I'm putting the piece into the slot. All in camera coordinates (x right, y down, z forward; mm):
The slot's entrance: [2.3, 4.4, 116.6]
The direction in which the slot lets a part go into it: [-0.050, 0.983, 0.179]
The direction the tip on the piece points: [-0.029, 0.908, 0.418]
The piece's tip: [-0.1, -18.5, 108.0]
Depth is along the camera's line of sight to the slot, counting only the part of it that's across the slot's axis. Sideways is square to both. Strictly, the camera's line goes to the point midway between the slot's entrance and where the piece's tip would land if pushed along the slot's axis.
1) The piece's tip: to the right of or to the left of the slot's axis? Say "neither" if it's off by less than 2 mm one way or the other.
Left
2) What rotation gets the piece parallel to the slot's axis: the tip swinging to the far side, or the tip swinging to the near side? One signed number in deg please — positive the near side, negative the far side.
+14
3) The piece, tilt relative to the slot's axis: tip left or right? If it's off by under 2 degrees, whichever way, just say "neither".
neither
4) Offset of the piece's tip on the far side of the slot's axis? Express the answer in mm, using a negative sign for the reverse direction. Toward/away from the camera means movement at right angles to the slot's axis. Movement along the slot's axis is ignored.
-4.3
